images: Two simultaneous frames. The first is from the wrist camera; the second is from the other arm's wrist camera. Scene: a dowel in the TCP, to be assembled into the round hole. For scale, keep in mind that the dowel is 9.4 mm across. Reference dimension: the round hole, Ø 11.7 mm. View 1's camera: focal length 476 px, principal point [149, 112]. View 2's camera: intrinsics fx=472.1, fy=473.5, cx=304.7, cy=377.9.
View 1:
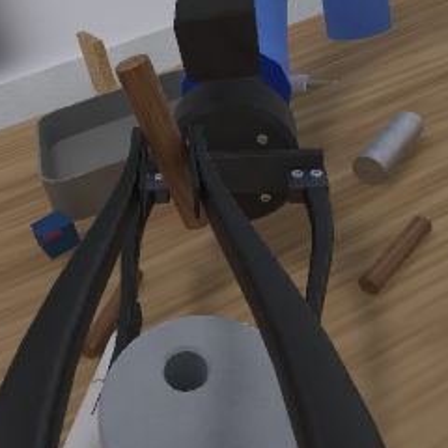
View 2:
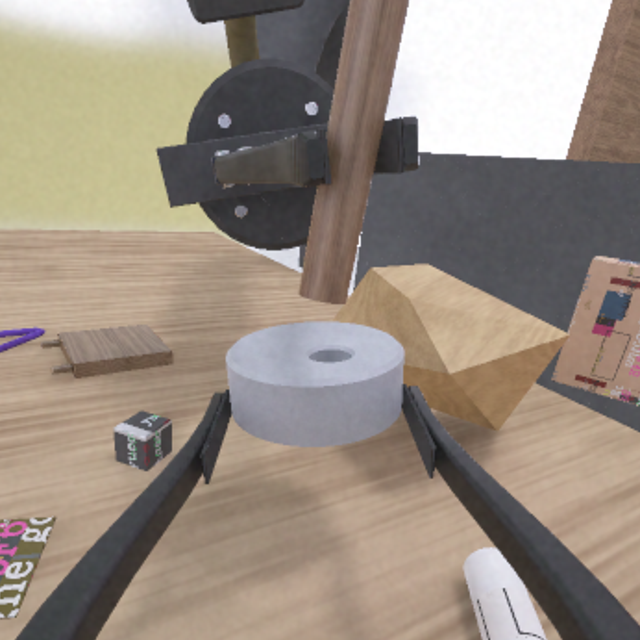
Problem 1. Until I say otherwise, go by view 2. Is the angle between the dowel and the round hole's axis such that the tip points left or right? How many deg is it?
12.4° left
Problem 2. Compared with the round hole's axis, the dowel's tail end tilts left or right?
right
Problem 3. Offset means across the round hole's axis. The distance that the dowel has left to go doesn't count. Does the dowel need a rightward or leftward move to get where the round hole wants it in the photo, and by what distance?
Rightward, 2 mm
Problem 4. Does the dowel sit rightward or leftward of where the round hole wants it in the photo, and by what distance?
Leftward, 2 mm
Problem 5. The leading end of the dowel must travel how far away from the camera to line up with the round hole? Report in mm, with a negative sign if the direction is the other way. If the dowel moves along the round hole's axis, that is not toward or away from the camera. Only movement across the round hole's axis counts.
32
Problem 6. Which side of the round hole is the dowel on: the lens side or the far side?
the lens side
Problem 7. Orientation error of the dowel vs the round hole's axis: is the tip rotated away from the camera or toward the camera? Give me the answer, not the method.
toward
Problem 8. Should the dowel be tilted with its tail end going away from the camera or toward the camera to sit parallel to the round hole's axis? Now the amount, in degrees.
4.9° toward
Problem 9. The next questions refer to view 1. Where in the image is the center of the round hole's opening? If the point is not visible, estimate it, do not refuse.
[185, 367]
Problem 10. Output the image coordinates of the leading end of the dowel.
[198, 218]
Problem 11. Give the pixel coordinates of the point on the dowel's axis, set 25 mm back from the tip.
[169, 150]
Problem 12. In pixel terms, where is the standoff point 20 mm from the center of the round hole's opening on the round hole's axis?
[176, 309]
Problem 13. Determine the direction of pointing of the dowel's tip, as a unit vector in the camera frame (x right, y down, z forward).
[0.36, 0.84, 0.40]
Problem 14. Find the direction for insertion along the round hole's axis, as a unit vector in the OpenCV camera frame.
[0.14, 0.91, 0.39]
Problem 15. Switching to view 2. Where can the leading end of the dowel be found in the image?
[322, 298]
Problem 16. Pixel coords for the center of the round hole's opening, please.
[330, 353]
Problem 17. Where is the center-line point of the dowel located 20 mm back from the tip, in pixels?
[343, 187]
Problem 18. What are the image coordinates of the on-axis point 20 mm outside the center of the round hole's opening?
[328, 279]
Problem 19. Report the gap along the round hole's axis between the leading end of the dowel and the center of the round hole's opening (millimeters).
23
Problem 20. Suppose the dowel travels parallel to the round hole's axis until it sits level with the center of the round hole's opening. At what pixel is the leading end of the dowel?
[324, 405]
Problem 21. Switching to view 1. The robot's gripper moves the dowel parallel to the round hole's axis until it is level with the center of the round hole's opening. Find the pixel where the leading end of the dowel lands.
[206, 278]
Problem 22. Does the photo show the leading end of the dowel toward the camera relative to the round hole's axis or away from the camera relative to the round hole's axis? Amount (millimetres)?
30 mm away
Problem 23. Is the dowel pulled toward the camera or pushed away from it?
pushed
